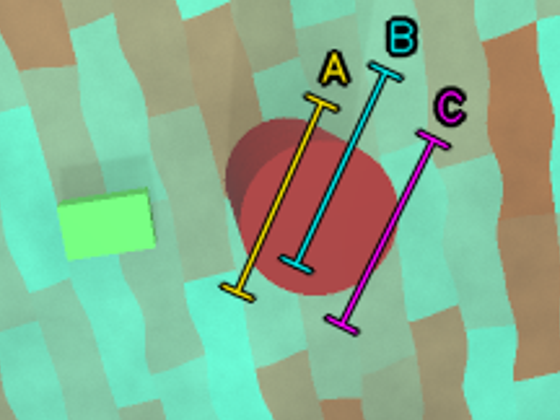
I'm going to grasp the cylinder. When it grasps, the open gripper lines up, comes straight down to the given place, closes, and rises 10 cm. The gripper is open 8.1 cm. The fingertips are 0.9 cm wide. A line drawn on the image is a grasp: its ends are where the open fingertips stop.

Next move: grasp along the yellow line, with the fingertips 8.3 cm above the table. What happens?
It's held firmly, and lifts cleanly.
